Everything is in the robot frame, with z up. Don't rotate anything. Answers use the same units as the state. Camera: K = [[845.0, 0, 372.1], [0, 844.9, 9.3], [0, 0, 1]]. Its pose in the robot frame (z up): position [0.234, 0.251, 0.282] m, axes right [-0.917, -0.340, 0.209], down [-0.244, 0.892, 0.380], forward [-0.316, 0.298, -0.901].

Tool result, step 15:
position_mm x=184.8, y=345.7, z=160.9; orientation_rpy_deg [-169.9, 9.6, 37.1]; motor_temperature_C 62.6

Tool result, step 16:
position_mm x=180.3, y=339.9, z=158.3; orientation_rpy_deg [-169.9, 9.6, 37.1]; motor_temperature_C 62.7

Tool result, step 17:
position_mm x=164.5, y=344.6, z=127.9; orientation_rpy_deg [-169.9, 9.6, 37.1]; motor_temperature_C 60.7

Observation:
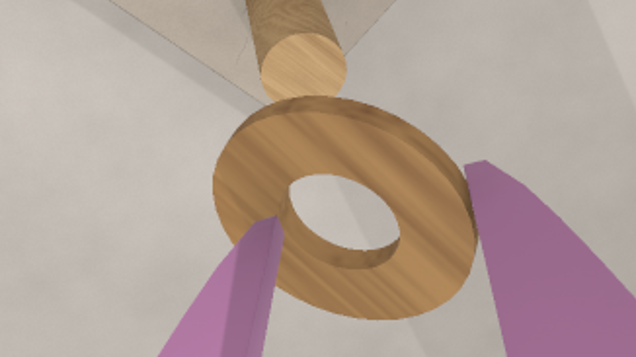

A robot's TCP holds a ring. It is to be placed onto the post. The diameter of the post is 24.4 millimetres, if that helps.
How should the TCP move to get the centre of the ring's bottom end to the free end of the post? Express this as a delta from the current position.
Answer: x=3.7, y=-4.5, z=-55.7
